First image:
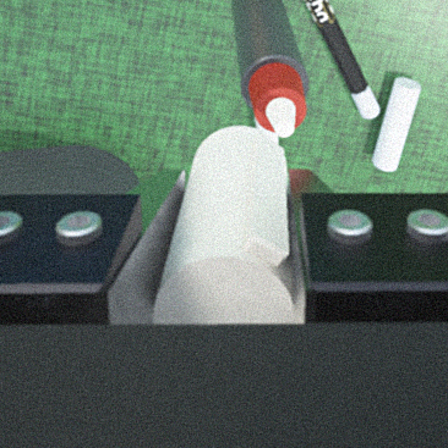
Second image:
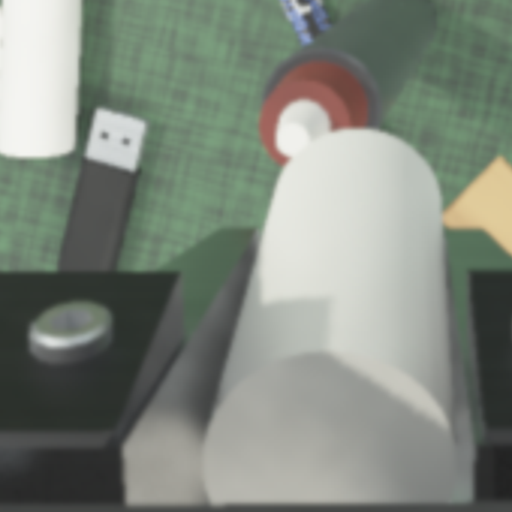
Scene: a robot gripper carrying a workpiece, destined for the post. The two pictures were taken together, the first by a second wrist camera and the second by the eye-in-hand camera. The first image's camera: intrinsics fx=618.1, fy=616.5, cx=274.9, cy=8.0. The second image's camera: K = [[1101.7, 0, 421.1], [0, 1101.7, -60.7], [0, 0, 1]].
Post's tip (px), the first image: (284, 128)
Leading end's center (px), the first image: (239, 169)
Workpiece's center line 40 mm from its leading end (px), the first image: (224, 318)
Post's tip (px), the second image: (292, 139)
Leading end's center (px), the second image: (358, 206)
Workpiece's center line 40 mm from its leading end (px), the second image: (330, 465)
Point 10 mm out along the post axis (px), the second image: (274, 159)
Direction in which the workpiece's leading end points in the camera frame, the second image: [-0.01, -0.20, 0.98]
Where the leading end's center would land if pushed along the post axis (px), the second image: (379, 164)
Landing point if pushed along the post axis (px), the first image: (235, 119)
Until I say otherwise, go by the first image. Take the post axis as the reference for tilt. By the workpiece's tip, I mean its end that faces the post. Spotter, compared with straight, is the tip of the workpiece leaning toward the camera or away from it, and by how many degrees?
Away from the camera, 10°
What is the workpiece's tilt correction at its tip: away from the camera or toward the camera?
The tip needs 10° toward the camera.
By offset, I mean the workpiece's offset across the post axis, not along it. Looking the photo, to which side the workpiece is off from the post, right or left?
Left
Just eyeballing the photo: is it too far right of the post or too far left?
It's too far left.
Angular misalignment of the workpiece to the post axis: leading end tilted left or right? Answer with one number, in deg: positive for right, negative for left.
4
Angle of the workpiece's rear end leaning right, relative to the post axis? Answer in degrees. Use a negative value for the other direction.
-4
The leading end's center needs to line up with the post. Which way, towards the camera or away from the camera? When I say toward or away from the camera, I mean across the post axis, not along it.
Away
